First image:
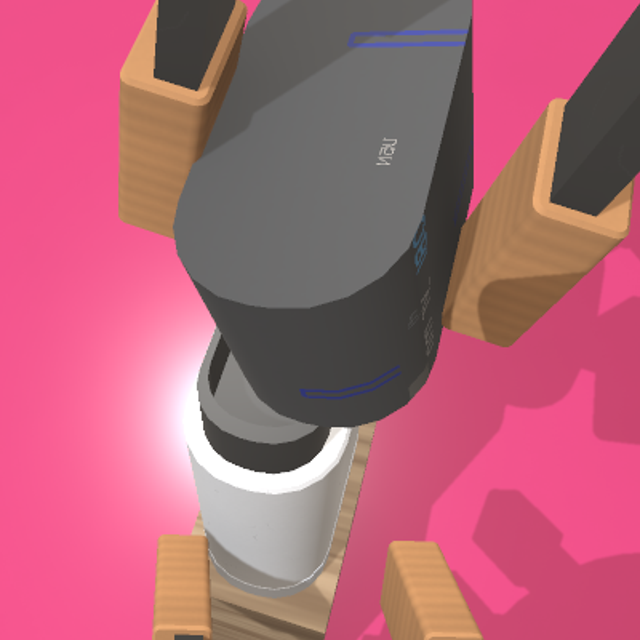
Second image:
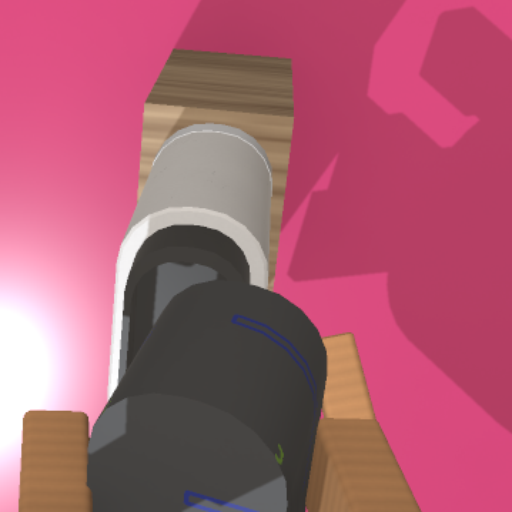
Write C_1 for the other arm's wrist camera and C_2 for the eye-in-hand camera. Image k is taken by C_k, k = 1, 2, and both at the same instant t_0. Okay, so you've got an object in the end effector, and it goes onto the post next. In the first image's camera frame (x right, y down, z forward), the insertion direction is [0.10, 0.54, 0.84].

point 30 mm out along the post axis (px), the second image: (160, 464)

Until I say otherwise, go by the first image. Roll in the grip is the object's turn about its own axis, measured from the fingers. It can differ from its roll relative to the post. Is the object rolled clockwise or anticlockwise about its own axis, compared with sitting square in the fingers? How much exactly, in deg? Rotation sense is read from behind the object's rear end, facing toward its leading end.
anticlockwise, 1°
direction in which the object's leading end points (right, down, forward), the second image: [0.39, -0.38, 0.84]

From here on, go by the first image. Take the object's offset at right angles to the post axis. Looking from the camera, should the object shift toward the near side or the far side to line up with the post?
Far side

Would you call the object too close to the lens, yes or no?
Yes

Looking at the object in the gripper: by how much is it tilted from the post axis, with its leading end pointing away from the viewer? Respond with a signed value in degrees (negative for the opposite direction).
5

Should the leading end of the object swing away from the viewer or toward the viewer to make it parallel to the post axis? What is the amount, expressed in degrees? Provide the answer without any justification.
toward, 5°
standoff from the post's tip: 16 mm
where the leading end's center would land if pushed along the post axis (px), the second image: (236, 374)
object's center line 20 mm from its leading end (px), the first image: (338, 170)
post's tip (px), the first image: (288, 315)
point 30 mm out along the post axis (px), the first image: (292, 185)
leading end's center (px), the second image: (231, 422)
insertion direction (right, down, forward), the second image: [0.21, -0.29, 0.93]
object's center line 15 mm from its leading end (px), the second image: (207, 482)

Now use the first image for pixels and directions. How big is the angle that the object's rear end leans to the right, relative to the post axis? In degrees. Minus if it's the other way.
-12

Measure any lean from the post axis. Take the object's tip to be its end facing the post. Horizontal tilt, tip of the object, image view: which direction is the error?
Right
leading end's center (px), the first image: (358, 260)

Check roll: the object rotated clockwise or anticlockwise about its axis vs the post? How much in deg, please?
clockwise, 1°

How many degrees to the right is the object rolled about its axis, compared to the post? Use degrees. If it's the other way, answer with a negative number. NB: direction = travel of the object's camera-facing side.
-1
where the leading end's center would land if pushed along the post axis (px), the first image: (349, 324)
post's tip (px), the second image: (179, 370)

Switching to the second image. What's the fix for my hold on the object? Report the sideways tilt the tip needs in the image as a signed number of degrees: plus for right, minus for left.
-10°

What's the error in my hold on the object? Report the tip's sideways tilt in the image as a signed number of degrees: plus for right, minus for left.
10°
